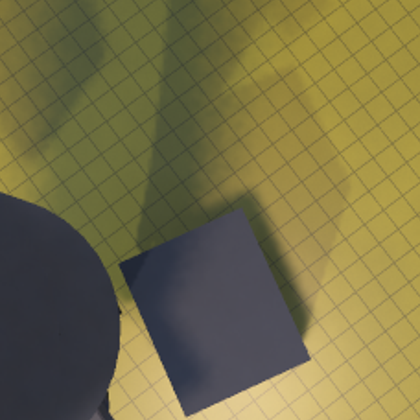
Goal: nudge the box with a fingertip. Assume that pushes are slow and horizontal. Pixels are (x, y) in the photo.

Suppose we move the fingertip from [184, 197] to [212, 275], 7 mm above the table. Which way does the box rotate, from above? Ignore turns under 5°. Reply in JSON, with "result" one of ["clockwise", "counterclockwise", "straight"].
{"result": "straight"}
